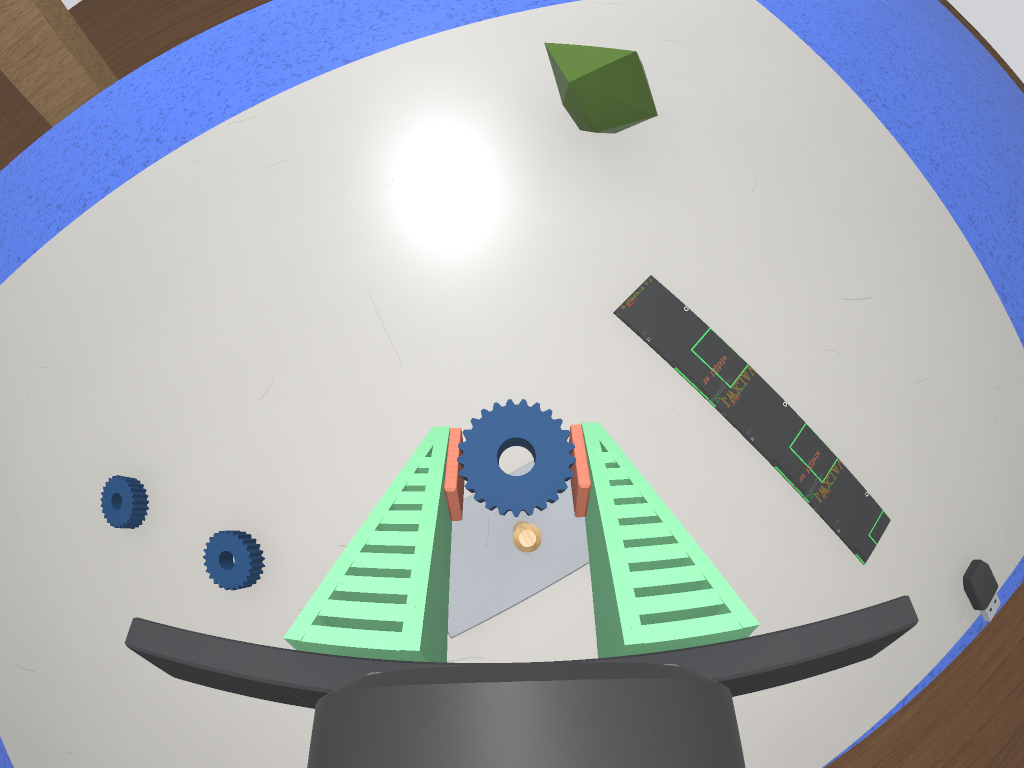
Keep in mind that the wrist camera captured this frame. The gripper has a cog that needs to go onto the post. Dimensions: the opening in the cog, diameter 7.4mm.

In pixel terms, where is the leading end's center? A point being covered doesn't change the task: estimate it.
(516, 463)

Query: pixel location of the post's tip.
(527, 538)

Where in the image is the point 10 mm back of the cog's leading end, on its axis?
(516, 456)

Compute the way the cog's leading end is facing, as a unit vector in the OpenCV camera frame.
[0.01, 0.28, 0.96]

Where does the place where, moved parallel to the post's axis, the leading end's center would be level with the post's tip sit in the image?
(516, 464)

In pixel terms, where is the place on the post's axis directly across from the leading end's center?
(527, 538)

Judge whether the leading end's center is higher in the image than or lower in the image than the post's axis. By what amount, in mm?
Higher, 15.7 mm

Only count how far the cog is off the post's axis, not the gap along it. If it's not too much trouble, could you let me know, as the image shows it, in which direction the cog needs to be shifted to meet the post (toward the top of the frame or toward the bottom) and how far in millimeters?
Toward the bottom of the frame, 15.7 mm

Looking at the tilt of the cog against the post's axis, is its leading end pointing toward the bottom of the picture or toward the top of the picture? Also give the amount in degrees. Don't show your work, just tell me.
Down, 1°

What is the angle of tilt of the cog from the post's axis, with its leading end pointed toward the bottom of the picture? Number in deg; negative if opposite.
+1

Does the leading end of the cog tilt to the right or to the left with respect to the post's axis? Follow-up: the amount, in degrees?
Right, 1°

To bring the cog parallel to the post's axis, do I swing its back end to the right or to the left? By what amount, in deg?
Right, 1°
